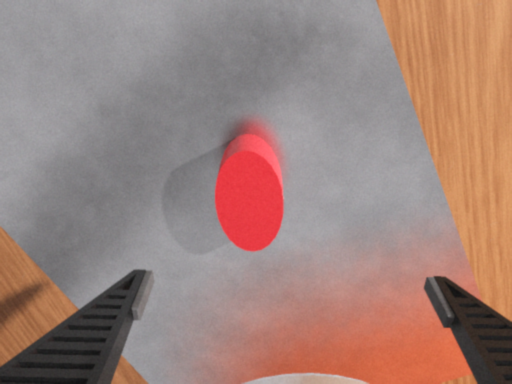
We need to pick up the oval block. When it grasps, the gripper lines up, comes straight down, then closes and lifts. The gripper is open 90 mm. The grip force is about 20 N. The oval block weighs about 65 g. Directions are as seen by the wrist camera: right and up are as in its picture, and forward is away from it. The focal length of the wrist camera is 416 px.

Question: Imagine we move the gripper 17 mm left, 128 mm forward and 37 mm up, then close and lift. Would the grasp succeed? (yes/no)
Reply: yes

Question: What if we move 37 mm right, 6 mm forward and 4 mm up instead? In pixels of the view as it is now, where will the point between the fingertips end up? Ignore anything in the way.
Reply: (393, 263)

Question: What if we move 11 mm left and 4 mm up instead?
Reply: (254, 267)
